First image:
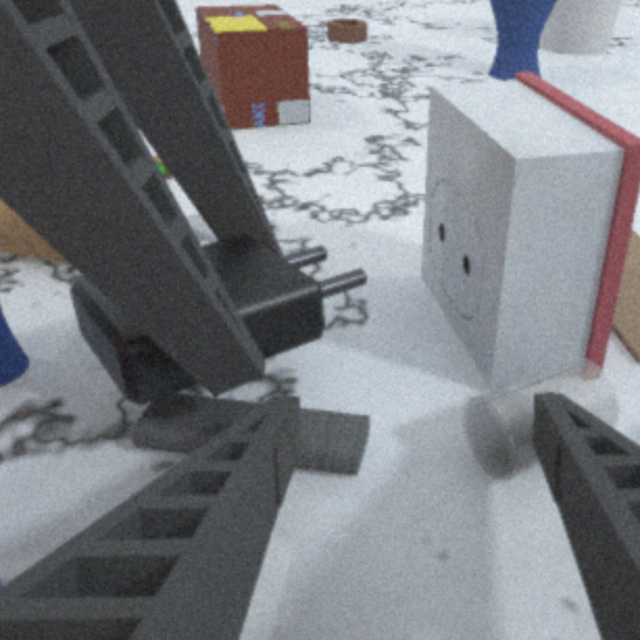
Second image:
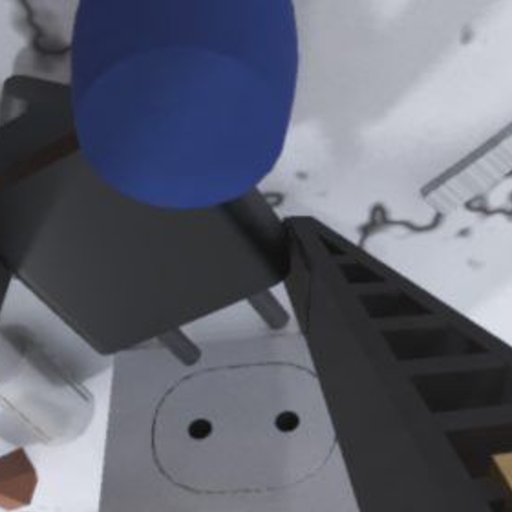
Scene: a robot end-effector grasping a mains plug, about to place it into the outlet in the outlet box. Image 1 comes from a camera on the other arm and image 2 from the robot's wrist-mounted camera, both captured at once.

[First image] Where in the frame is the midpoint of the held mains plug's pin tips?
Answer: (343, 263)
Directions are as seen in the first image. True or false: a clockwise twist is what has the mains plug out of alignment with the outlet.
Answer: False
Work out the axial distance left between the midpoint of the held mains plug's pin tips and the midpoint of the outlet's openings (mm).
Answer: 29.3 mm
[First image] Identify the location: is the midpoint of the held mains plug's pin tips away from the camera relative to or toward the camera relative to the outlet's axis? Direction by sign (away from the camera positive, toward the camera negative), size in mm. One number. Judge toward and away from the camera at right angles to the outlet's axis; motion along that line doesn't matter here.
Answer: 3.2
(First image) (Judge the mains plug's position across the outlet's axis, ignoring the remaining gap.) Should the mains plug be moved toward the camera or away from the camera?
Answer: toward the camera
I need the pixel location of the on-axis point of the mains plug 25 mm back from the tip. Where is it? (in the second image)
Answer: (168, 266)
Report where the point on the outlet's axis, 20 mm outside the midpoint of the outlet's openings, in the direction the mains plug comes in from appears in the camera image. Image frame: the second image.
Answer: (230, 376)
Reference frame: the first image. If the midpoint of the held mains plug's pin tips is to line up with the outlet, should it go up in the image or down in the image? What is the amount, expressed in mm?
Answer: Up, 0.7 mm
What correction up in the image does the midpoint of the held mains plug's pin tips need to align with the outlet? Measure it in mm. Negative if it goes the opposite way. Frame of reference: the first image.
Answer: 0.7
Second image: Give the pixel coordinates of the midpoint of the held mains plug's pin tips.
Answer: (235, 340)
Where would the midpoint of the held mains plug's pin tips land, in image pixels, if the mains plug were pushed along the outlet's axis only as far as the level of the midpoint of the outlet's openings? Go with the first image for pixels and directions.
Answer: (450, 251)
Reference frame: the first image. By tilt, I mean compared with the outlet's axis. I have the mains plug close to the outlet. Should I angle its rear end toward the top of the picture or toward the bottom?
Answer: Top
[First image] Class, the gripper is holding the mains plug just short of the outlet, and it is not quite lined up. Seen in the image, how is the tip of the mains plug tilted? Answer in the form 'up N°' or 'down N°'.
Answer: up 10°
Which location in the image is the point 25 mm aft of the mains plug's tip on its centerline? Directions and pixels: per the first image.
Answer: (254, 291)
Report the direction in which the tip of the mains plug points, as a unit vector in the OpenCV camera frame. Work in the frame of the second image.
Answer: [0.53, 0.70, 0.49]
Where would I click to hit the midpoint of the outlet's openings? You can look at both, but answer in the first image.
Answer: (453, 248)
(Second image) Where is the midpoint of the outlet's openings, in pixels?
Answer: (243, 425)
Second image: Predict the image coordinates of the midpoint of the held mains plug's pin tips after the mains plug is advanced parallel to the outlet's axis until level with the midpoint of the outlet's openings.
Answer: (254, 416)
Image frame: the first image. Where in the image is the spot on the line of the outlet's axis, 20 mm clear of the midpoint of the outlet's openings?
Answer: (380, 256)
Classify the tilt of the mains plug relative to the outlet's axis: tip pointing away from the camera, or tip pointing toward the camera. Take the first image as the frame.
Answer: Away
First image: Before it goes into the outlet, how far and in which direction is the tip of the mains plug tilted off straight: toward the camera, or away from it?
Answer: 17° away from the camera
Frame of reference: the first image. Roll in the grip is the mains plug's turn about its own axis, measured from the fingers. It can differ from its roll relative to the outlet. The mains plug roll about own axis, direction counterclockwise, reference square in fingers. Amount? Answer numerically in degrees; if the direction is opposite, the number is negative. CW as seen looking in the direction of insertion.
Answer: 1
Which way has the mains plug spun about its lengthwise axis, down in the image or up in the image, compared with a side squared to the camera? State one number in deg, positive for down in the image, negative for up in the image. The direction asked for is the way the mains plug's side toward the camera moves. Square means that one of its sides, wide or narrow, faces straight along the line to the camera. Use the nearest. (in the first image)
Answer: 27
